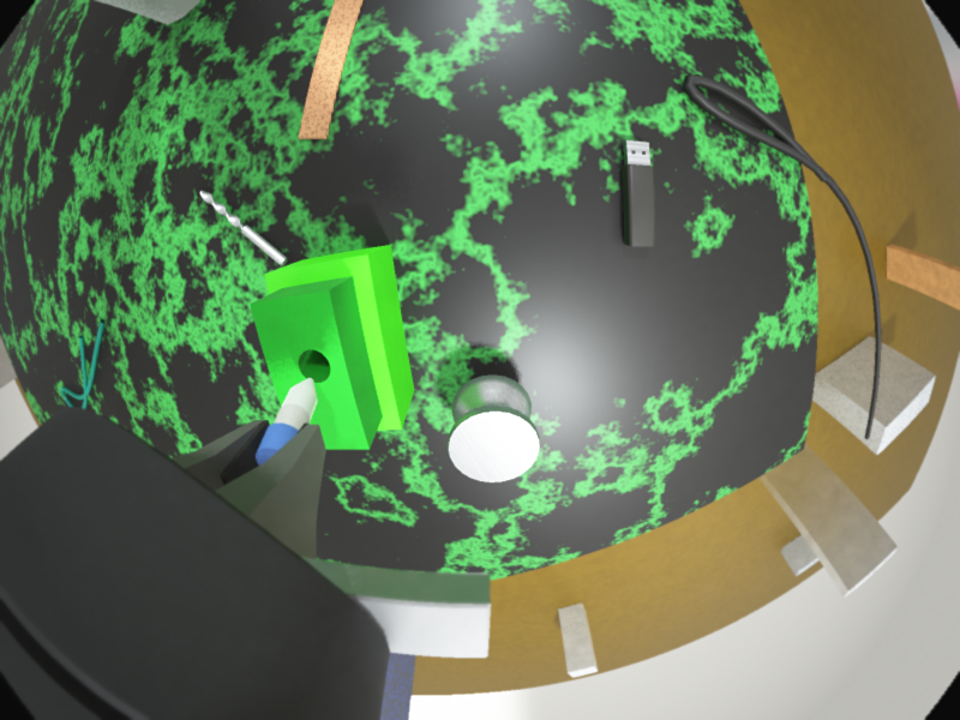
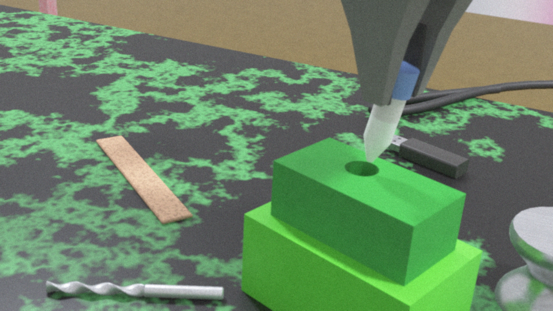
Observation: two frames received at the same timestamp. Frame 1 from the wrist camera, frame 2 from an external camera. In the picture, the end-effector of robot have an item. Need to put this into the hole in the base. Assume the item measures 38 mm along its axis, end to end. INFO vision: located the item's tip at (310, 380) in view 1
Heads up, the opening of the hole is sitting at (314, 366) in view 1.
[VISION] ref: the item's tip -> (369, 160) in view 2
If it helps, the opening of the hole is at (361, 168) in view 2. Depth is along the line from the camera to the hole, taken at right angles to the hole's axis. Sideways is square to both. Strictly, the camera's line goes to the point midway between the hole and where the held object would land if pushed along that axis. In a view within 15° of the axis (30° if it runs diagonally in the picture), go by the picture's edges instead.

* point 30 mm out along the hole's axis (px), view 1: (274, 410)
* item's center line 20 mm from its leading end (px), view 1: (293, 419)
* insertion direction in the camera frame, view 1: [0.00, -0.41, 0.91]
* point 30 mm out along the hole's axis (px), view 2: (370, 93)
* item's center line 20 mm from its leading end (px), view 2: (386, 113)
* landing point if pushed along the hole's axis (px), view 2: (368, 171)
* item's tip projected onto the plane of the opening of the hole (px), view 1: (315, 374)
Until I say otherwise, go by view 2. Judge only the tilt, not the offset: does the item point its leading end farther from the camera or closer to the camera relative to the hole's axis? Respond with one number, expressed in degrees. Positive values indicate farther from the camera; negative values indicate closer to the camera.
1.2
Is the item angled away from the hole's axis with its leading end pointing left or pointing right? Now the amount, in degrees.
10.9° left
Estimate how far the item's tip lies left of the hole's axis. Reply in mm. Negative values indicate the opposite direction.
-2.5
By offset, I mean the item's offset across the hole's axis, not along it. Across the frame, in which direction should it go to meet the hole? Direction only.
left
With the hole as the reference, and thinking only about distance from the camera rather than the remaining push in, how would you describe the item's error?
Closer to the camera than the target
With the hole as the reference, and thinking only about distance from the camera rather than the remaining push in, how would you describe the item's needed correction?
Further from the camera
